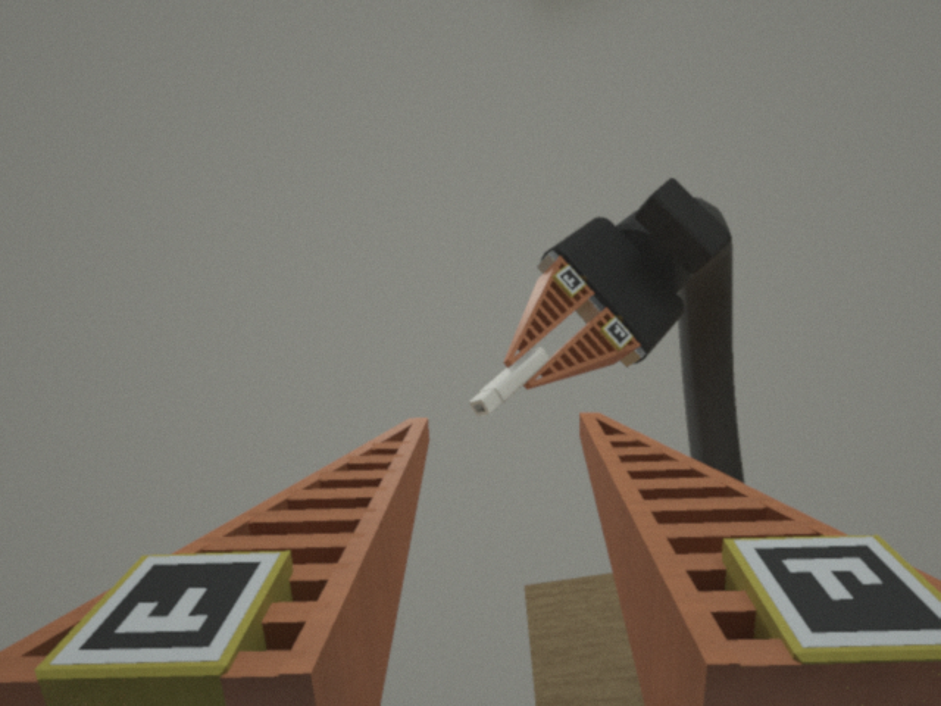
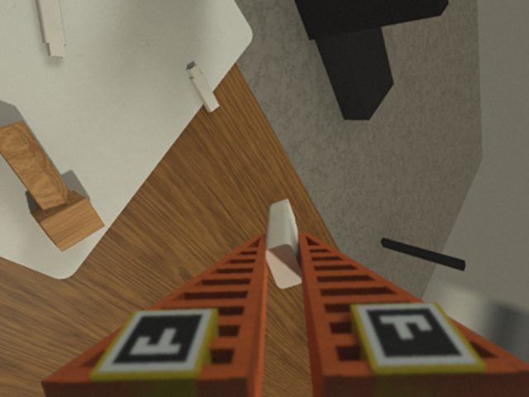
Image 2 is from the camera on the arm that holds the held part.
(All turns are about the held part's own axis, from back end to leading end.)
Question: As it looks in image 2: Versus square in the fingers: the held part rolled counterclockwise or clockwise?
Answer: Counterclockwise

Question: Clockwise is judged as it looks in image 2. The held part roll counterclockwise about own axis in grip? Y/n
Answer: Yes

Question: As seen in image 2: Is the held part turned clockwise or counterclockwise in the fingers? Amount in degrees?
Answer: Counterclockwise, 18°

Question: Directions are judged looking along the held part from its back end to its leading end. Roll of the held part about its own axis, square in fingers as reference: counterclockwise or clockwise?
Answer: Counterclockwise
